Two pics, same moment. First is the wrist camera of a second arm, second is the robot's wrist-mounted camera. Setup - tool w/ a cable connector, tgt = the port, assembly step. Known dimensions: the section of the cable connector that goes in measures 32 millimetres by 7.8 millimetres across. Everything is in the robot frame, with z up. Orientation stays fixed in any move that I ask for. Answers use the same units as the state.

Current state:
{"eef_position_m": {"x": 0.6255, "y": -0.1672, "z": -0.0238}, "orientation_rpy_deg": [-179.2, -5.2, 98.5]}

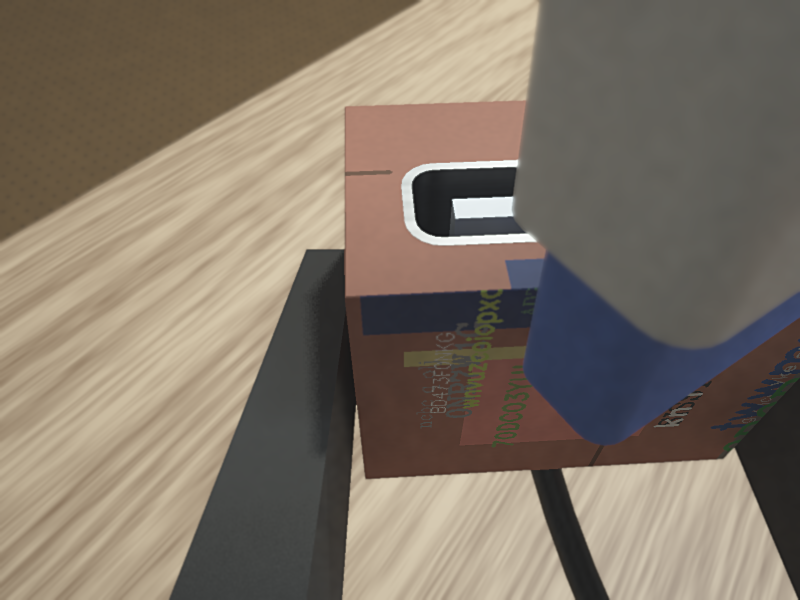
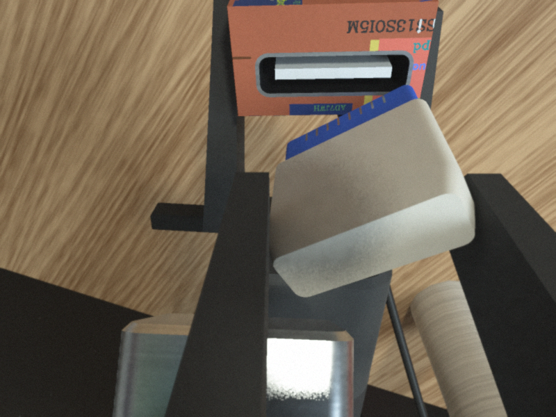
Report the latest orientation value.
[-179.2, -5.2, 98.5]
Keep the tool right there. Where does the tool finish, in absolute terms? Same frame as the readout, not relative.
{"x": 0.6255, "y": -0.1672, "z": -0.0238}
